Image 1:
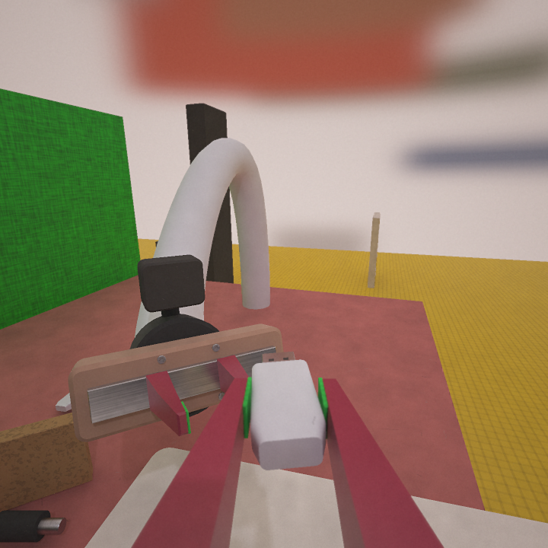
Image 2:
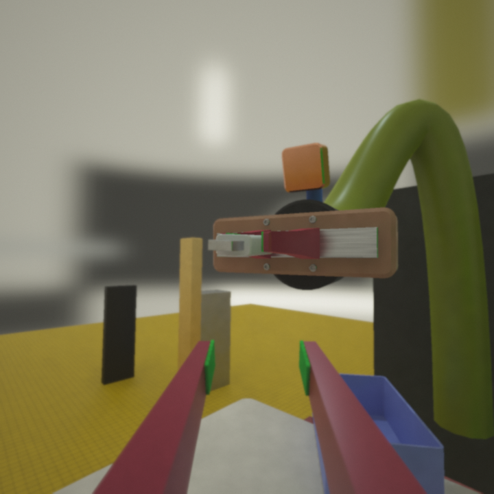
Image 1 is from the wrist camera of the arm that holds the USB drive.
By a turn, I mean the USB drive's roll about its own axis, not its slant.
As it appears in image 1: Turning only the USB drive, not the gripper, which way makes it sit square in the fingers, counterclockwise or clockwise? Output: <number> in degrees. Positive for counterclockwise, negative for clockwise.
-3
